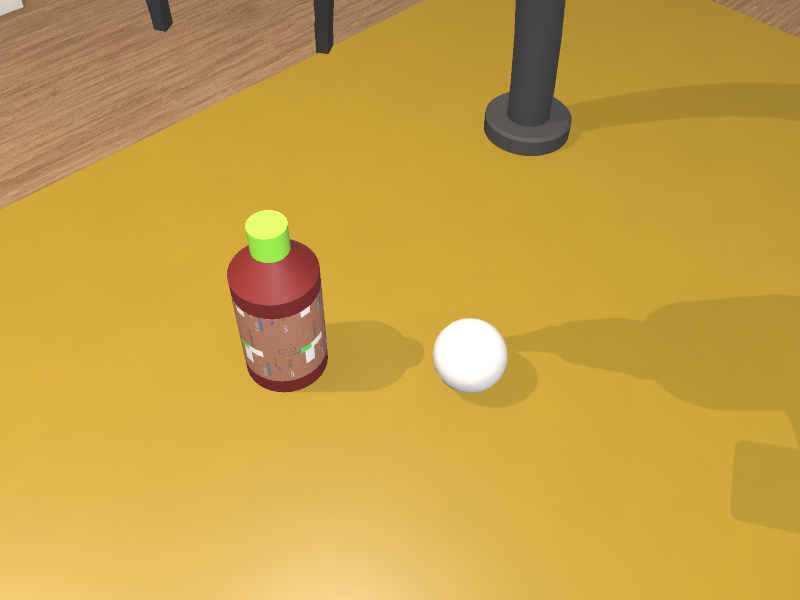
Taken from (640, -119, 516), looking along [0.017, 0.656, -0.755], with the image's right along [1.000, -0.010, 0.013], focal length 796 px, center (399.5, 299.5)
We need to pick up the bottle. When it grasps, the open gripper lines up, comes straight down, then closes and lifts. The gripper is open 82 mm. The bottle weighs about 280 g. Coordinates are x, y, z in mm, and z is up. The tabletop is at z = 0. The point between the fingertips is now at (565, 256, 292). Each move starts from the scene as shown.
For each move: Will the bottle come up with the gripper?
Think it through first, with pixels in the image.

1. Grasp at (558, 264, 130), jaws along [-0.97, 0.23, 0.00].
Open fingertips: (210, 237) and (325, 257)
Their height above the table: 130 mm
Way in: clear.
The fingers overlap it by 19 mm from their tips.
Width at the pads: 27 mm
Once gripped, the pads press on it head-on.
Weight: about 280 g
Center of mass: (279, 309), 3 mm horizontally from the middle of where it's gripped
The pads can hold that.
Answer: Yes

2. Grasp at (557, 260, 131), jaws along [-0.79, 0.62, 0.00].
Open fingertips: (221, 223) and (310, 277)
Their height above the table: 131 mm
Way in: clear.
The fingers overlap it by 17 mm from their tips.
Width at the pads: 27 mm
Once gripped, the pads press on it about 5° from head-on.
Weight: about 280 g
Center of mass: (279, 309), 7 mm horizontally from the middle of where it's gripped
The pads can hold that.
Answer: Yes

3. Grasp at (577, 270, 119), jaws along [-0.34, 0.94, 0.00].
Open fingertips: (281, 214) and (313, 293)
Their height above the table: 119 mm
Way in: clear.
The fingers overlap it by 29 mm from their tips.
They meet a corner or a slope.
That's too steep for friction to hold.
Answer: No

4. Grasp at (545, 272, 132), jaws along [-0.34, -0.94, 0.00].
Open fingertips: (221, 278) and (274, 199)
Their height above the table: 132 mm
Way in: clear.
The fingers overlap it by 17 mm from their tips.
They meet a corner or a slope.
That's too steep for friction to hold.
Answer: No

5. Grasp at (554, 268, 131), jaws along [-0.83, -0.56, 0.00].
Open fingertips: (206, 266) and (313, 219)
Their height above the table: 131 mm
Way in: clear.
The fingers overlap it by 17 mm from their tips.
Width at the pads: 27 mm
Once gripped, the pads press on it head-on.
Weight: about 280 g
Center of mass: (279, 309), 4 mm horizontally from the middle of where it's gripped
The pads can hold that.
Answer: Yes

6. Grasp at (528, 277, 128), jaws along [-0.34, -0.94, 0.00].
Open fingertips: (196, 277) and (251, 199)
Their height above the table: 128 mm
Way in: clear.
Between the pads: nothing. They close 14 mm to the side of it.
Answer: No
